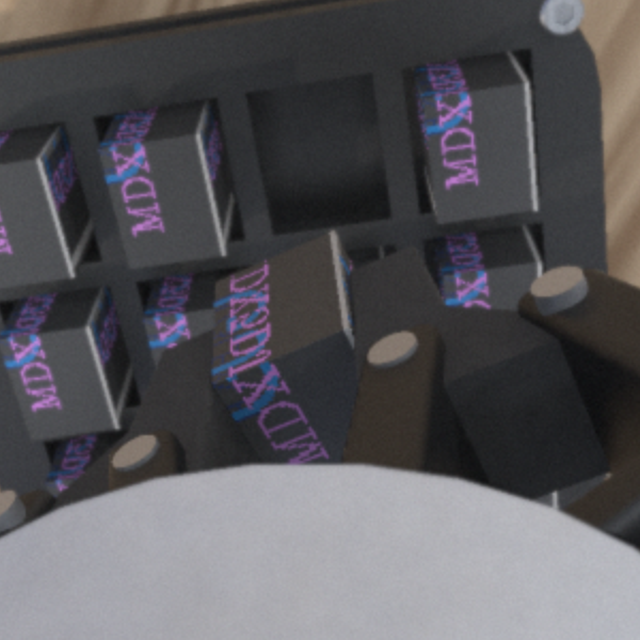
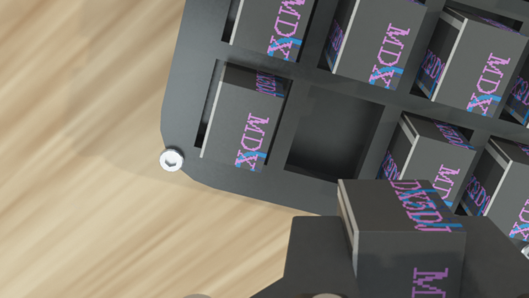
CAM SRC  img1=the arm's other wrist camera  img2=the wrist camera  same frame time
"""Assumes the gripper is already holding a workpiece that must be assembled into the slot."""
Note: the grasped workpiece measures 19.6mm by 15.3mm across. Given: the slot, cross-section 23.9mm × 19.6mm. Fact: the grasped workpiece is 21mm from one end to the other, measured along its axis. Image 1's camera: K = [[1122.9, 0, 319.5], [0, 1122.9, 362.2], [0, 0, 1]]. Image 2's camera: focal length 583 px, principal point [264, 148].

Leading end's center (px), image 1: [310, 320]
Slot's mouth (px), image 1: [320, 157]
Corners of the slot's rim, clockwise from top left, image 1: [245, 92], [372, 72], [392, 218], [272, 236]
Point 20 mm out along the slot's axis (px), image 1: [321, 204]
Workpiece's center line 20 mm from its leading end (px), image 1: [320, 421]
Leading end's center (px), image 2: [379, 232]
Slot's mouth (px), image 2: [333, 138]
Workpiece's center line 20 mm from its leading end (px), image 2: [404, 292]
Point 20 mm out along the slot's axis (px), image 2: [343, 171]
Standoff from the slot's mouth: 49.8 mm
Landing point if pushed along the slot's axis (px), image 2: [343, 130]
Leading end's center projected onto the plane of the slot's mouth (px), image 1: [311, 176]
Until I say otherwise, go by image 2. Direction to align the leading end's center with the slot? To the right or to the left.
Left
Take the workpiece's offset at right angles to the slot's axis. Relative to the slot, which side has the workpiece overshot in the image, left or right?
Right
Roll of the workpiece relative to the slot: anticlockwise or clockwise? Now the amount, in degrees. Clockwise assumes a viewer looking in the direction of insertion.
Anticlockwise, 15.9°
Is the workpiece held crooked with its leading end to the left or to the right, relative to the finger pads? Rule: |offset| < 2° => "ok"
ok
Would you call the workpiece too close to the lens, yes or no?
Yes
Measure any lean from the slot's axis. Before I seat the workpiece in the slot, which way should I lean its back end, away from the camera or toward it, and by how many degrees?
Away from the camera, by 5.7 degrees.
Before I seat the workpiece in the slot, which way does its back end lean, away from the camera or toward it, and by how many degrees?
Toward the camera, by 5.7 degrees.
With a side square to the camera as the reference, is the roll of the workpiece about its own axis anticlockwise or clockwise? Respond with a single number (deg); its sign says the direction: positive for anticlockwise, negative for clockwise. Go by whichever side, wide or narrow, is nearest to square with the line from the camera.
-23.1
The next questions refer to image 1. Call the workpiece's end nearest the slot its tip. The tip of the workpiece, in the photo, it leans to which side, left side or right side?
left
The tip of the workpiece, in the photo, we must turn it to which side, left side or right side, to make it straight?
right
